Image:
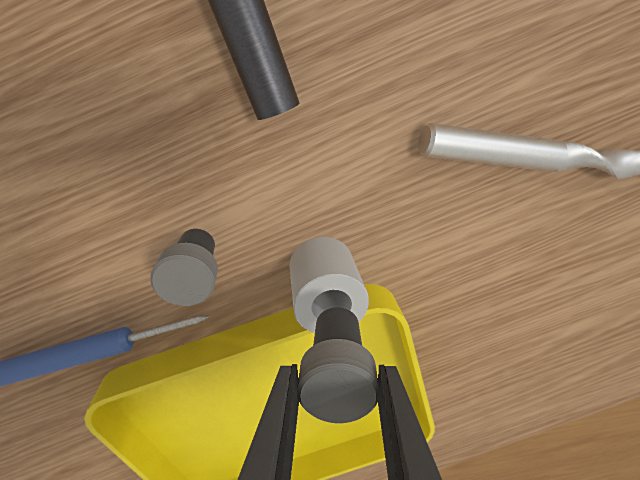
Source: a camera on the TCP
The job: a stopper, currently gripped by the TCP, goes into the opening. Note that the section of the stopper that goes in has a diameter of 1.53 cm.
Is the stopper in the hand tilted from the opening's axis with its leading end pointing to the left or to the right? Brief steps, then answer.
Leading end at (337, 325)
20 mm back along its center line: (337, 371)
If it were straight, that would be at (349, 373)
The difference has a component of 10.9 px to the left
At about 3.57 px/mm, that's 10.9 / 3.57 = 3.1 mm
Its rear end leans asin(3.1 / 20) = 9° that way, so its leading end points to the right
So: Right
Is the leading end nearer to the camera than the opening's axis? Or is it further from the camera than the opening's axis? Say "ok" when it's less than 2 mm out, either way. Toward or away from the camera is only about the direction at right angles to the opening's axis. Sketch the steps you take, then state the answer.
Leading end at (337, 325), opening at (331, 306)
Gap along the axis ≈ 16.7 mm
Pushed straight in, it lands at (329, 294)
Its miss has a component of 11.9 px nearer to the camera
Scale that way ≈ 2.1 px/mm
Offset = 11.9 / 2.1 = 5.7 mm
So: Nearer
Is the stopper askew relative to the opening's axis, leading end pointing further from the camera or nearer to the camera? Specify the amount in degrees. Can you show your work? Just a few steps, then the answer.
If it were straight, the stopper would be seen about 43° from end-on
It's seen about 39° from end-on
Its rear end leans 43 - 39 = 4° nearer to the camera, so its leading end points further from the camera
So: Further, 4°
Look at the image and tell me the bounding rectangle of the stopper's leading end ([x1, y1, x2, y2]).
[316, 307, 358, 341]
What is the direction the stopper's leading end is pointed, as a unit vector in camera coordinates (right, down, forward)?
[0.03, -0.42, 0.91]
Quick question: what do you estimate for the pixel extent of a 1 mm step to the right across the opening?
2.6
